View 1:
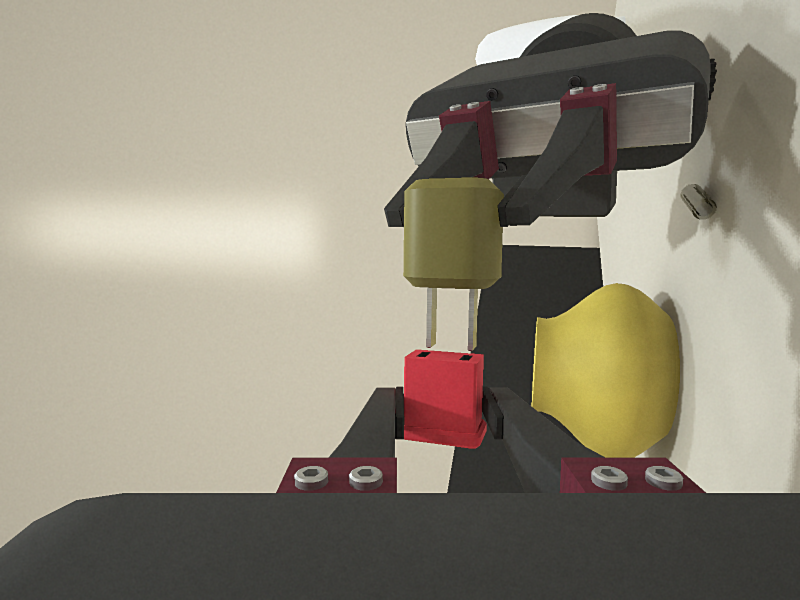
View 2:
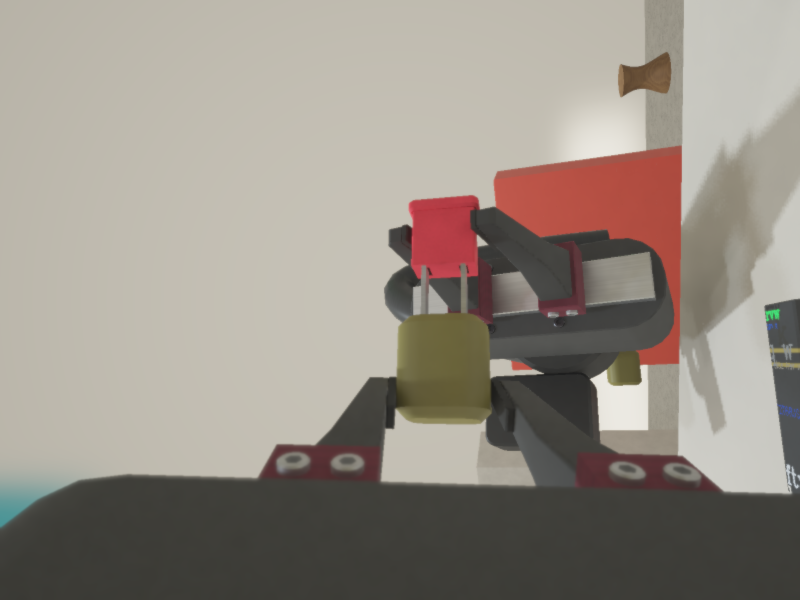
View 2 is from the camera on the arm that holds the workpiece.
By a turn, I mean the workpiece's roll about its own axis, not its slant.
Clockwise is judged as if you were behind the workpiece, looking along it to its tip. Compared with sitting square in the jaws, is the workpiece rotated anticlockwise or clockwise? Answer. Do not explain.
Anticlockwise
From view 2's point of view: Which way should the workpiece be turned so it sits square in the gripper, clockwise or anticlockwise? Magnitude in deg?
Clockwise, 12.0 deg
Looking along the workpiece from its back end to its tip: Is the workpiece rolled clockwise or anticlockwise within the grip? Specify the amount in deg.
Anticlockwise, 12.0 deg
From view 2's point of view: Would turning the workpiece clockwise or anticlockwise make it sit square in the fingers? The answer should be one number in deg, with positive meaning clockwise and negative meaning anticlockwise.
12.0
